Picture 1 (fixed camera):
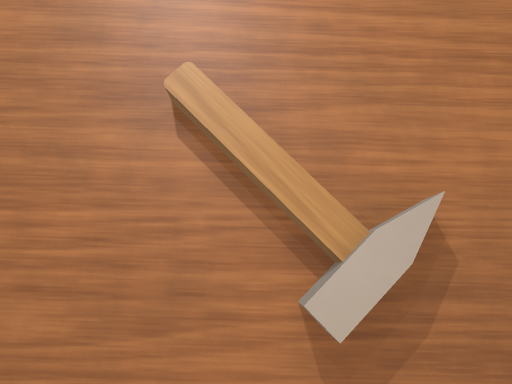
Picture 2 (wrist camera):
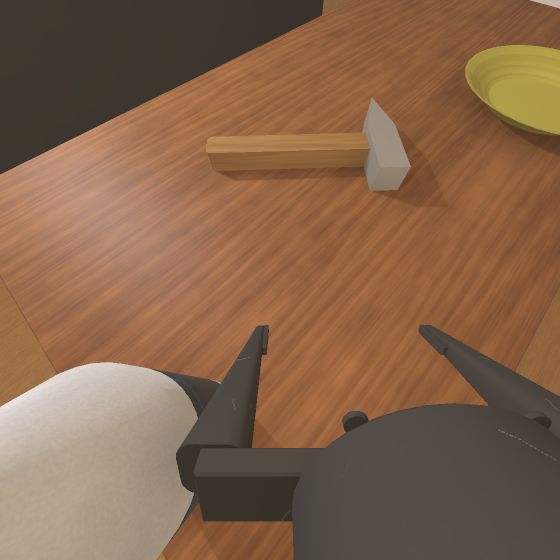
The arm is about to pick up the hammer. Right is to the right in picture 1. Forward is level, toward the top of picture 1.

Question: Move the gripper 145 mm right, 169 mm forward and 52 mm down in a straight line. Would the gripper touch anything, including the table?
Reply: No
